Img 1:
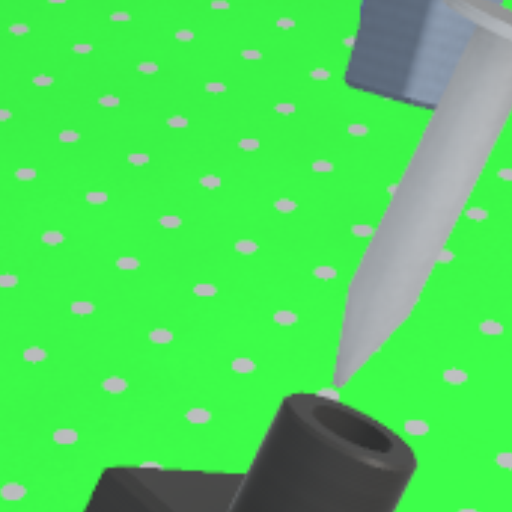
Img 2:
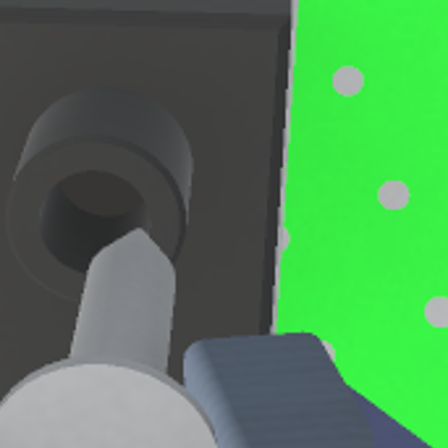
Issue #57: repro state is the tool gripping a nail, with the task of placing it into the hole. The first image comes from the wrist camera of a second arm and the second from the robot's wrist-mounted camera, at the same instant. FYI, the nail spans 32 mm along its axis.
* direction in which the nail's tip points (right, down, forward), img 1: [-0.39, 0.89, 0.23]
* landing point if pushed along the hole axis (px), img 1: [325, 408]
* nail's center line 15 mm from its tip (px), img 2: [123, 328]
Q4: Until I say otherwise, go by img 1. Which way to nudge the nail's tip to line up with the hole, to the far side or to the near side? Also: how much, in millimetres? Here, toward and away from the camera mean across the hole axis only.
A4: 1.6 mm to the near side
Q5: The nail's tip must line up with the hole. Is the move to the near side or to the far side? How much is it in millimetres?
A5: 1.6 mm to the near side
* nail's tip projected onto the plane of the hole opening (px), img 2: [140, 222]
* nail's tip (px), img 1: [336, 385]
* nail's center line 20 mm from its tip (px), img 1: [446, 163]
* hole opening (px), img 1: [351, 428]
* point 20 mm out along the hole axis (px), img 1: [462, 205]
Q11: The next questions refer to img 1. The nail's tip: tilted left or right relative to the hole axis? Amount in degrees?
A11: 0 degrees
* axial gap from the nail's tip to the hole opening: 2.2 mm
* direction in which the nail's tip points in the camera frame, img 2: [0.19, -0.37, 0.91]
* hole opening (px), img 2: [94, 223]
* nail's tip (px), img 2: [138, 234]
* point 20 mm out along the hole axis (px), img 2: [65, 349]
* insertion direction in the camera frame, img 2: [0.19, -0.37, 0.91]
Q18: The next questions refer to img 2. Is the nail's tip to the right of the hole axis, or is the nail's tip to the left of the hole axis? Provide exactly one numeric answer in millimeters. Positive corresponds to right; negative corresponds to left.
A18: +2.9
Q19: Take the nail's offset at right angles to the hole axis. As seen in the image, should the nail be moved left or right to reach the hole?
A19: Left
